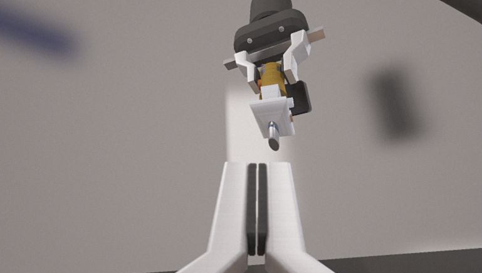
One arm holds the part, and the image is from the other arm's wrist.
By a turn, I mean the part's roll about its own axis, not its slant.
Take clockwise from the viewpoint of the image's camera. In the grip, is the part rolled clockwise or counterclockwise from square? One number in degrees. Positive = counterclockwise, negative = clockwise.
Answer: -10
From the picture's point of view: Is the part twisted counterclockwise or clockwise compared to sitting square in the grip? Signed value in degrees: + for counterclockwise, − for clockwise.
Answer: -10
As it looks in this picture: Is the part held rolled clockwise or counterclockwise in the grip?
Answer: clockwise
